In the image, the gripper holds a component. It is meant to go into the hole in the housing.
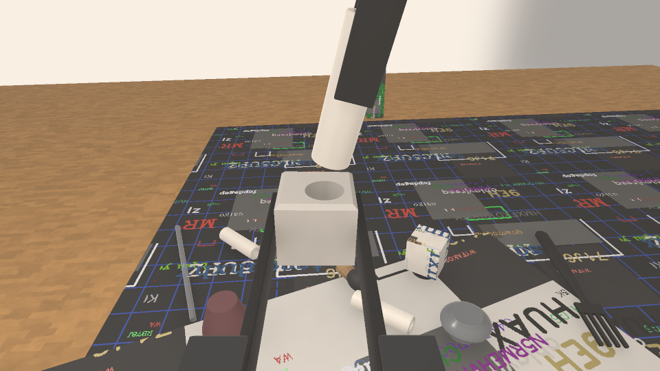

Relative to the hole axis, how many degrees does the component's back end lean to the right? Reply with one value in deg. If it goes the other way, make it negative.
12.3
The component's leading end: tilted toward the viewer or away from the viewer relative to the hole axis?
away
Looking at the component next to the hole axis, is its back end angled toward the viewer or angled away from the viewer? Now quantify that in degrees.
4.9° toward
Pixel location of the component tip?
(330, 159)
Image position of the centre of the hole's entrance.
(324, 190)
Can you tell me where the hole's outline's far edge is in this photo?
(324, 180)
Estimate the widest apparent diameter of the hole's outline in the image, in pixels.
39
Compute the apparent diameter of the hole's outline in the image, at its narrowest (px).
19
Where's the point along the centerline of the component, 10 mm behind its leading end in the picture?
(337, 133)
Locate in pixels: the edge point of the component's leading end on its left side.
(311, 155)
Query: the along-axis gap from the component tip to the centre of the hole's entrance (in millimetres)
12.3
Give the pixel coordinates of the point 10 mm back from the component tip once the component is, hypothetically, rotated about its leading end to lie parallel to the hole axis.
(331, 131)
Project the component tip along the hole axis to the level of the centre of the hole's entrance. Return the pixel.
(329, 190)
